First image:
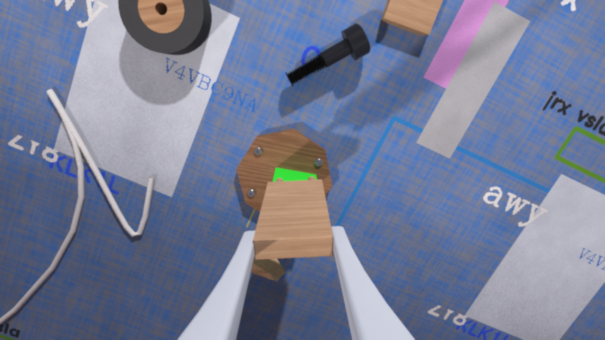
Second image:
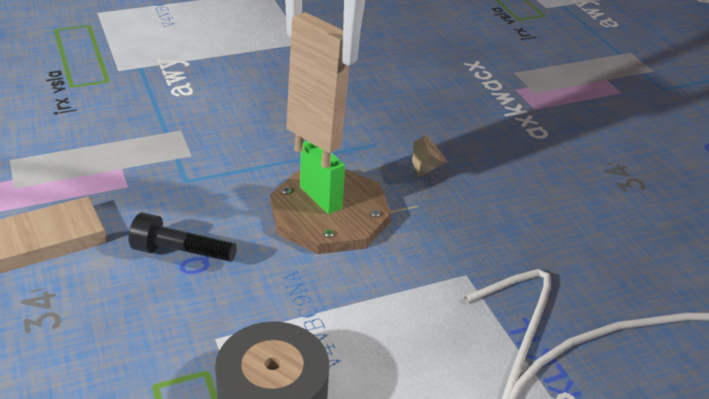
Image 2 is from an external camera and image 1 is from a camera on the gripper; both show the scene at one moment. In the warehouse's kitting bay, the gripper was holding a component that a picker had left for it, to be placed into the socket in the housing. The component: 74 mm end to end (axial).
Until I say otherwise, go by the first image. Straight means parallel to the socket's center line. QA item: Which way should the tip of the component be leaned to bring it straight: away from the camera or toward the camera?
The tip should be leaned 2° away from the camera.
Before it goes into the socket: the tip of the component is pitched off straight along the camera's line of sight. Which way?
Toward the lens
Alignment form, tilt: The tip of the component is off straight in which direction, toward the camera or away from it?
The tip is off straight by 2° toward the camera.
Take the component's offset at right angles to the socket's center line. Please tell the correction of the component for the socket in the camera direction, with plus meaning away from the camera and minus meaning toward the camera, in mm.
+7 mm
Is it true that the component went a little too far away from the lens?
No
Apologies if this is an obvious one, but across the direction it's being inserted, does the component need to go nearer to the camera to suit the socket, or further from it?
further
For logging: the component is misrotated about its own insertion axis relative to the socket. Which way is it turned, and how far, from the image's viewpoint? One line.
counterclockwise 14 degrees
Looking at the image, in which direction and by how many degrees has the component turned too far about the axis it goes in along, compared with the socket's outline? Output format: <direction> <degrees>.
counterclockwise 14
